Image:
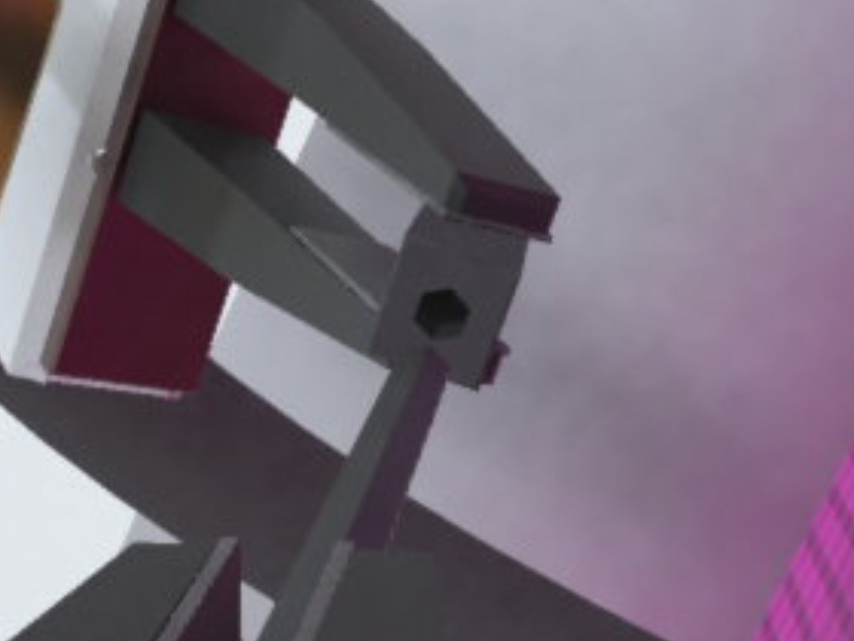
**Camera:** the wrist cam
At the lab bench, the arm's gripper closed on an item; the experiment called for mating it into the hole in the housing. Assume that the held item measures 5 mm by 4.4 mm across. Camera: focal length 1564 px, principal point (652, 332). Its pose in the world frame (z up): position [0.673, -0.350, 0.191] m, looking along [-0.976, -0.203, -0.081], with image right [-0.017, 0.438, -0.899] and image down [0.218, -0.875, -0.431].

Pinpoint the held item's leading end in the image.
(422, 371)
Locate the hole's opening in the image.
(441, 314)
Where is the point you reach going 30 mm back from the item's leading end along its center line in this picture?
(368, 497)
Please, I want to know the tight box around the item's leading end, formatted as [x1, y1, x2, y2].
[393, 344, 450, 398]
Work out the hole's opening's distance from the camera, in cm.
14.4 cm
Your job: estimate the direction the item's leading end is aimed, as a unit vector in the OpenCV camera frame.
[-0.03, -0.25, 0.97]
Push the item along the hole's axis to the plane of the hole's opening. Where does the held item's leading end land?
(436, 335)
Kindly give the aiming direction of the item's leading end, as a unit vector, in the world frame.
[-1.00, 0.01, 0.05]
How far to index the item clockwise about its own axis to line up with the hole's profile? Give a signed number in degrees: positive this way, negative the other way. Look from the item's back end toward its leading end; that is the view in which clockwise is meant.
4.2
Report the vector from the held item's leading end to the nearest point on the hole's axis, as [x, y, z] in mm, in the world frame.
[0.0, 2.0, 0.4]
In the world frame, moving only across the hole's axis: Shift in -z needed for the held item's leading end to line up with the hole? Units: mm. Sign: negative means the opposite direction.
-0.4
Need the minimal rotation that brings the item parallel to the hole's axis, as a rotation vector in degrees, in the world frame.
[0, 0, 1]
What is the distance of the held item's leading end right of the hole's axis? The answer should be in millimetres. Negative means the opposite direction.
-0.6
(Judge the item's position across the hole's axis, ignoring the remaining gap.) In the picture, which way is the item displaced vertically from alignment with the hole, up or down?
Down
